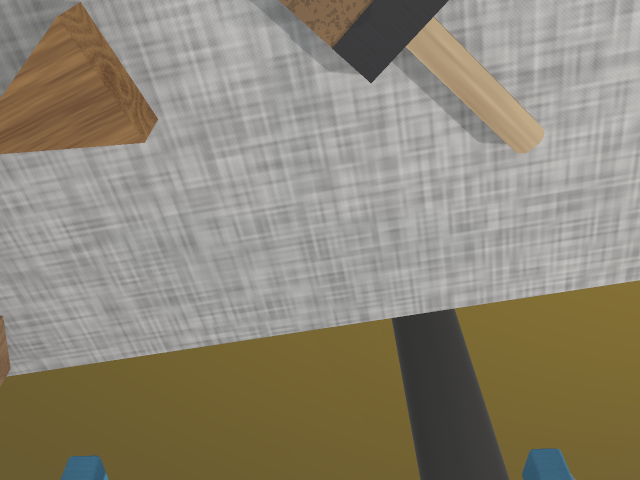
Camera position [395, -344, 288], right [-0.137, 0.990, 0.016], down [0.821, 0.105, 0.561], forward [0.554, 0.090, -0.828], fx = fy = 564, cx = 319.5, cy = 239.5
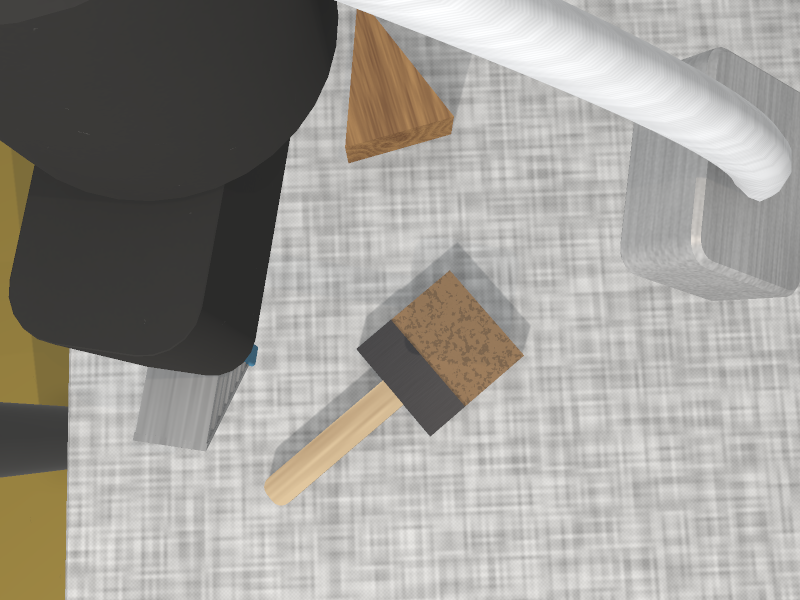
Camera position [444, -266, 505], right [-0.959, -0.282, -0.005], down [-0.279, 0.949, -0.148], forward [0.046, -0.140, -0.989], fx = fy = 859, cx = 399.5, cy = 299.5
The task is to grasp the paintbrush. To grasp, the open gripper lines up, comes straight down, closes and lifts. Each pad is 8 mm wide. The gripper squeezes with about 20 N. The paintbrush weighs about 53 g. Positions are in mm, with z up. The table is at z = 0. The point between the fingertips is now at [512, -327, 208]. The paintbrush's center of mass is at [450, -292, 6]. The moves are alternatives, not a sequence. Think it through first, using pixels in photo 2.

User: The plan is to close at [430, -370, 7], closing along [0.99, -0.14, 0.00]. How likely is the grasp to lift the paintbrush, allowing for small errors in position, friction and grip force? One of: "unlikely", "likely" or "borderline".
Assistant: Open fingertips: [398, 229] and [552, 298]
Their height above the table: 7 mm
Way in: clear.
Between the pads: nothing. They close 7 mm to the side of it.
Answer: unlikely

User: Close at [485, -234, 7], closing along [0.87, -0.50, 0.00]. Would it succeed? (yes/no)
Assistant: Open fingertips: [259, 399] and [377, 526]
Their height above the table: 7 mm
Way in: clear.
The fingers overlap it by 5 mm from their tips.
Width at the pads: 17 mm
Once gripped, the pads press on it head-on.
Weight: about 53 g
Center of mass: [405, 382], 68 mm horizontally from the middle of where it's gripped
The pads can hold that.
Answer: yes

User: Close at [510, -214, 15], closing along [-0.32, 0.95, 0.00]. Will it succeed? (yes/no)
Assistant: Open fingertips: [262, 396] and [265, 577]
Their height above the table: 15 mm
Way in: clear.
Between the pads: nothing. They close 3 mm short of it.
Answer: no

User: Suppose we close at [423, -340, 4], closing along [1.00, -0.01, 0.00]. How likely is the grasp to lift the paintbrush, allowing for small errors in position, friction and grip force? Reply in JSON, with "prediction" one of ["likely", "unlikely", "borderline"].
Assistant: Open fingertips: [392, 291] and [554, 340]
Their height above the table: 4 mm
Way in: clear.
The fingers overlap it by 8 mm from their tips.
They meet a corner or a slope.
That's too steep for friction to hold.
Answer: {"prediction": "unlikely"}

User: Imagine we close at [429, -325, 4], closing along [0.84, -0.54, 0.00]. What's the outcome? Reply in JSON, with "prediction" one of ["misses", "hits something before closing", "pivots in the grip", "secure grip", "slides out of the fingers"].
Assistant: Open fingertips: [400, 275] and [512, 401]
Their height above the table: 4 mm
Way in: clear.
The fingers overlap it by 8 mm from their tips.
Width at the pads: 65 mm
Once gripped, the pads press on it head-on.
Weight: about 53 g
Center of mass: [405, 382], 39 mm horizontally from the middle of where it's gripped
The pads can hold that.
Answer: {"prediction": "secure grip"}

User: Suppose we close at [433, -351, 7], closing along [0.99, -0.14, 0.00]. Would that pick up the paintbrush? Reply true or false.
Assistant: Open fingertips: [385, 258] and [539, 327]
Their height above the table: 7 mm
Way in: clear.
The fingers overlap it by 5 mm from their tips.
They meet a corner or a slope.
That's too steep for friction to hold.
Answer: false
